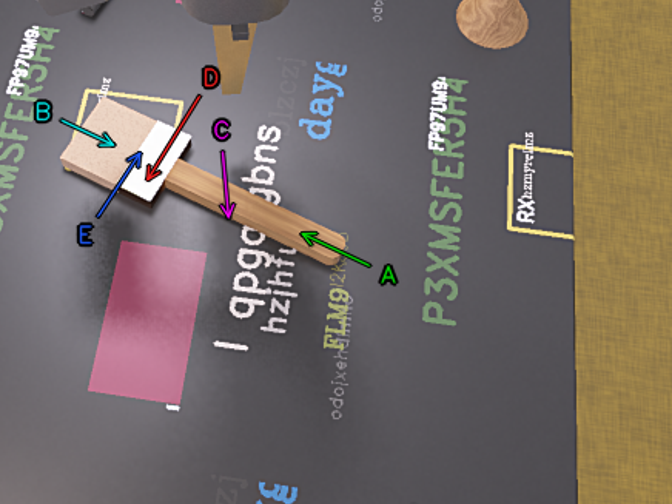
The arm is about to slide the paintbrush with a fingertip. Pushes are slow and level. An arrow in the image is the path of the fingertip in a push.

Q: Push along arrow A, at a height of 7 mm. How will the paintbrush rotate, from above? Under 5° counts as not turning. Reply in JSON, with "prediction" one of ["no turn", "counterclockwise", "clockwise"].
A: {"prediction": "no turn"}
